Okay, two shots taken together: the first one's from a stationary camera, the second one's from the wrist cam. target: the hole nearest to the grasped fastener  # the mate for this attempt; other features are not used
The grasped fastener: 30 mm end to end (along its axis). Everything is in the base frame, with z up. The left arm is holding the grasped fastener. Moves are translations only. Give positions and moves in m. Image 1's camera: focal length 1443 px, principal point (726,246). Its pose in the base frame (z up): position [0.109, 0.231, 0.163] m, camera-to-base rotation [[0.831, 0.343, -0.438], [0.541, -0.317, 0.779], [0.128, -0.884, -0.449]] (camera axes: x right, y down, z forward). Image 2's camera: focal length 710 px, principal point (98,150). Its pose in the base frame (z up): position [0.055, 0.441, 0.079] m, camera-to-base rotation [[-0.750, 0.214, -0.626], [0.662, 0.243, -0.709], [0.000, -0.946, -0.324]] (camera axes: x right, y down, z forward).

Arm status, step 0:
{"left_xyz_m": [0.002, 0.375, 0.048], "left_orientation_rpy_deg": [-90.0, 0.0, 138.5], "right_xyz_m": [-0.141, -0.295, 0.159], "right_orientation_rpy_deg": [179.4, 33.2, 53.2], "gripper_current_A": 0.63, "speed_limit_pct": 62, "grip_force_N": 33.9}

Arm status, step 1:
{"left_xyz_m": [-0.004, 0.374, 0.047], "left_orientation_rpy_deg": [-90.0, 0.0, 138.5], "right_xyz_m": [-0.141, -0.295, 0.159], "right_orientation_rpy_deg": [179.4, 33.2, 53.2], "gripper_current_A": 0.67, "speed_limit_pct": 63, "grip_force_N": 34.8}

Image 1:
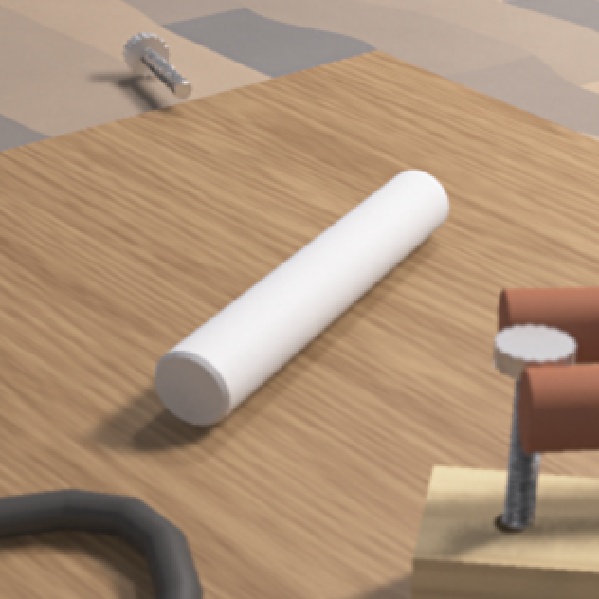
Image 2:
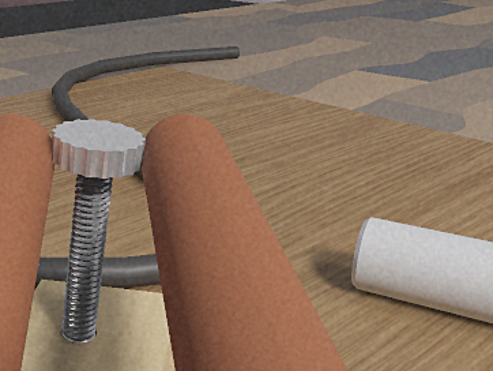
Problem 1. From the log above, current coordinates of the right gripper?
[-0.141, -0.295, 0.159]
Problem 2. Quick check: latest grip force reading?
34.8 N
